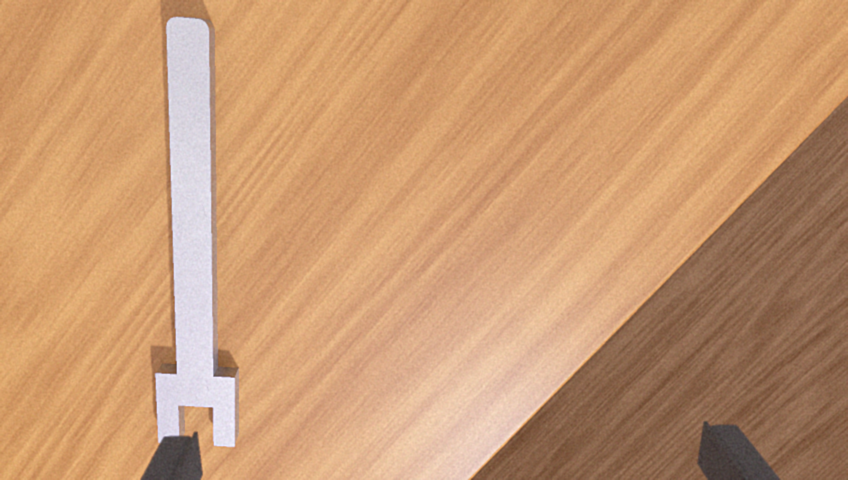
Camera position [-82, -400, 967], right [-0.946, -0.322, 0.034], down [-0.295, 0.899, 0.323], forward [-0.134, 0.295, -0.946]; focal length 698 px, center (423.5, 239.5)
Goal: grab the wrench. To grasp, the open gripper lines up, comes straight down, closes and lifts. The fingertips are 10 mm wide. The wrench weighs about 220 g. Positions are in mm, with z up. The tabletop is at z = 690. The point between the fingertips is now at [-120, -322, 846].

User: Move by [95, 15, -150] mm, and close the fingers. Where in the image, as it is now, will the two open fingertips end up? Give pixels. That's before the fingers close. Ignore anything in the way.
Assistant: [56, 189] and [317, 187]

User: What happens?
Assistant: It's held firmly, and lifts cleanly.

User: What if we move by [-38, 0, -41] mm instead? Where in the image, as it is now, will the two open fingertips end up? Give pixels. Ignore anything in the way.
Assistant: [383, 394] and [763, 387]

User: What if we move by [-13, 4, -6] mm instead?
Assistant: [262, 465] and [731, 455]

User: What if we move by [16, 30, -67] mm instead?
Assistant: [183, 384] and [519, 378]

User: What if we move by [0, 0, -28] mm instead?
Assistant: [232, 380] and [652, 373]

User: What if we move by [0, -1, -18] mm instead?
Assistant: [223, 399] and [670, 391]

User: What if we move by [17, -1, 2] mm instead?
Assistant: [113, 432] and [629, 421]
